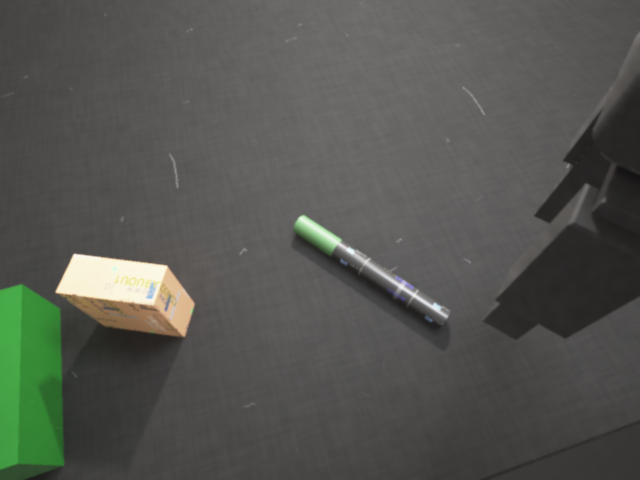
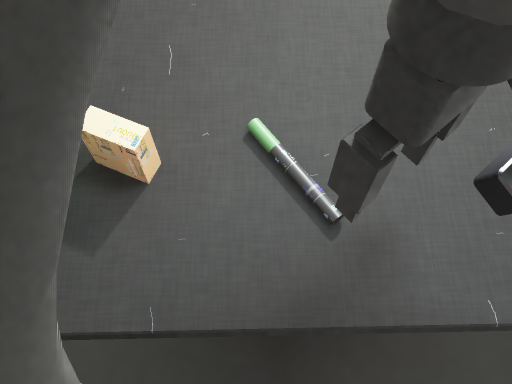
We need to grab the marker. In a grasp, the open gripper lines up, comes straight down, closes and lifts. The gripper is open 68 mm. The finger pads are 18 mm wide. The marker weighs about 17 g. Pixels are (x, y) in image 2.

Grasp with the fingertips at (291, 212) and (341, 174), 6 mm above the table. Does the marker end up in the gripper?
Yes.
